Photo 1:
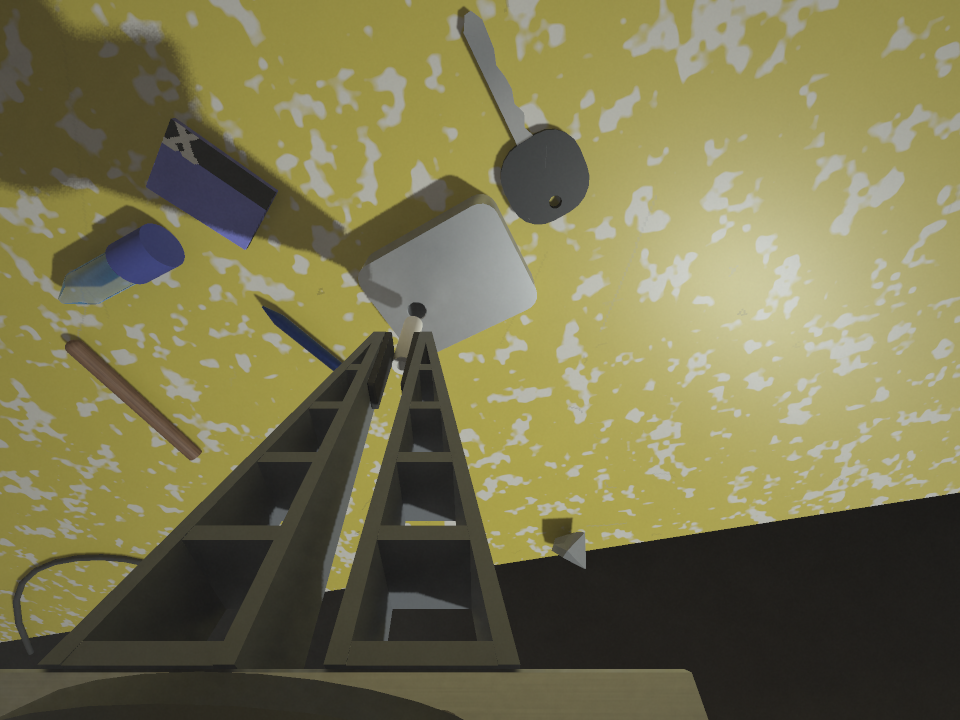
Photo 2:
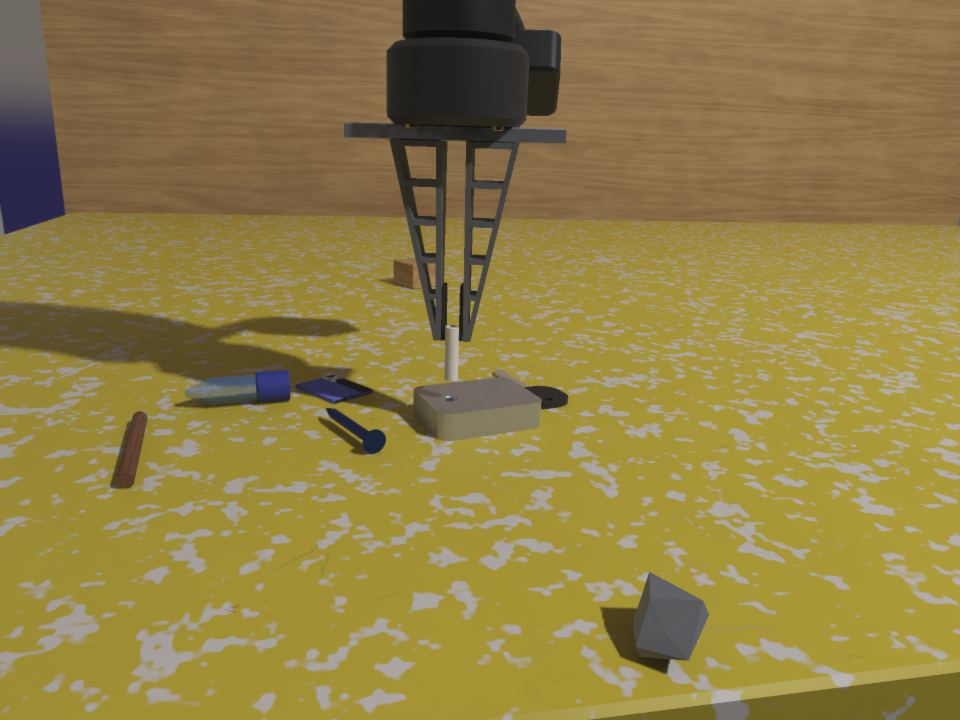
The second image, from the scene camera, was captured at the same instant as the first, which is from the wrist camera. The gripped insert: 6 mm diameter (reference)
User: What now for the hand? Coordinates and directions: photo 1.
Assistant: It's lined up and straight, so push it straight in.
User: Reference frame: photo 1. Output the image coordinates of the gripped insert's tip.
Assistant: x=413, y=324
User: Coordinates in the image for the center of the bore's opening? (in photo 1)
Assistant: x=416, y=310
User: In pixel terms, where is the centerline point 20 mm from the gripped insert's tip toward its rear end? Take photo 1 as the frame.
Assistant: x=404, y=358
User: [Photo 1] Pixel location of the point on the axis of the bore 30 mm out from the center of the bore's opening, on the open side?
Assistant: x=404, y=359
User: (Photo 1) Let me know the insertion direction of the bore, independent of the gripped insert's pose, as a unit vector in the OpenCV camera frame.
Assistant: [-0.01, -0.55, 0.83]
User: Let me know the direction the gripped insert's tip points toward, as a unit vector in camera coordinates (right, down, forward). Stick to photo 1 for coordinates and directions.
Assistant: [0.00, -0.55, 0.83]
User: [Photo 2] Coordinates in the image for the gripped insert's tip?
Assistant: x=451, y=378
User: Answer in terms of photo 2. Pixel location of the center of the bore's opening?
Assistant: x=450, y=399
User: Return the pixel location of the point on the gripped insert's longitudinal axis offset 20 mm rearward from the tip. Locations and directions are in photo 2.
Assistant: x=452, y=335
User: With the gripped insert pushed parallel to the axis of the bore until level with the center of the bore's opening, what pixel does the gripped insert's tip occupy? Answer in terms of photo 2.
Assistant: x=450, y=398
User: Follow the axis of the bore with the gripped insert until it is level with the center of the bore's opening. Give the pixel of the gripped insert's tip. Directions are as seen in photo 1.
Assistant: x=416, y=310
